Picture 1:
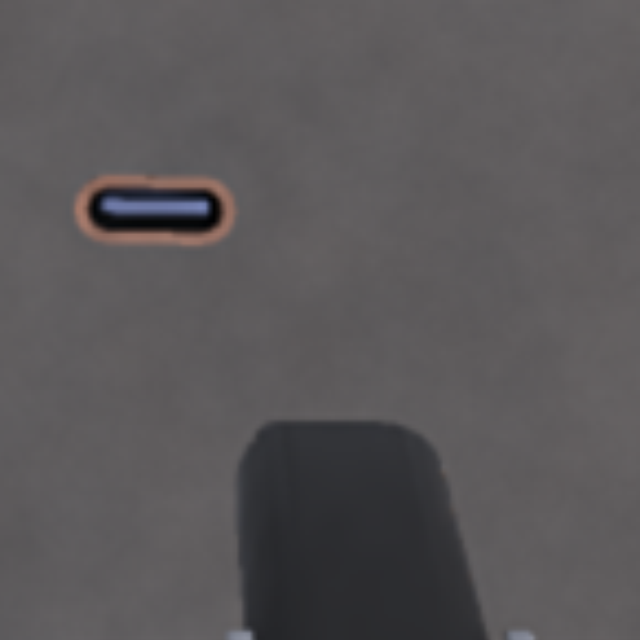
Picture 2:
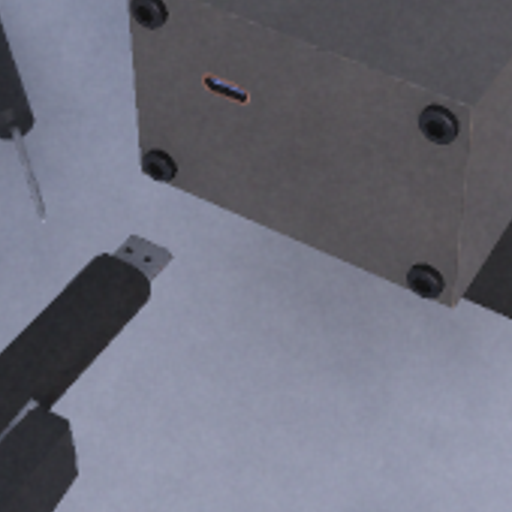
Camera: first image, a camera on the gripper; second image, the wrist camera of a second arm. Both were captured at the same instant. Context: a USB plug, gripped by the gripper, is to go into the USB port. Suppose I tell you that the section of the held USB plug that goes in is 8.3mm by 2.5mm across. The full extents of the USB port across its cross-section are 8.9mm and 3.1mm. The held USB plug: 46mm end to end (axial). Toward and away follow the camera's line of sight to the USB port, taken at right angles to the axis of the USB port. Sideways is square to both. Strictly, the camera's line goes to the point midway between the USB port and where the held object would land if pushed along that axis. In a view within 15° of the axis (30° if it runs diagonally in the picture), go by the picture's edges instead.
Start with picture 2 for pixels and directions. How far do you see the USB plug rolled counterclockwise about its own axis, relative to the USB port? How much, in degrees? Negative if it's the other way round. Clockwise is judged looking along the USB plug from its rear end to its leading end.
1
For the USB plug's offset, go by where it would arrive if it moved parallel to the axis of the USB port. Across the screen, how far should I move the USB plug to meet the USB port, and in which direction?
9.2 mm to the left
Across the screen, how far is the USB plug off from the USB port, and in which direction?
9.2 mm to the right
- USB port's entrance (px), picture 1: [155, 210]
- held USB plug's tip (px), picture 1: [331, 442]
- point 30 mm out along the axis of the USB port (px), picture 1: [162, 361]
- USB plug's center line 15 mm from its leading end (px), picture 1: [349, 551]
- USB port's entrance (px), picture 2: [225, 89]
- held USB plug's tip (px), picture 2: [152, 246]
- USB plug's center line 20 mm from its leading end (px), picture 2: [68, 334]
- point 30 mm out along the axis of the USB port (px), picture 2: [120, 196]
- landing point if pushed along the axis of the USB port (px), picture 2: [268, 118]
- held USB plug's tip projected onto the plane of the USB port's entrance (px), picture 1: [293, 256]
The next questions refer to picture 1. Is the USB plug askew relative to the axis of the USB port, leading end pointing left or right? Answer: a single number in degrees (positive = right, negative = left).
1
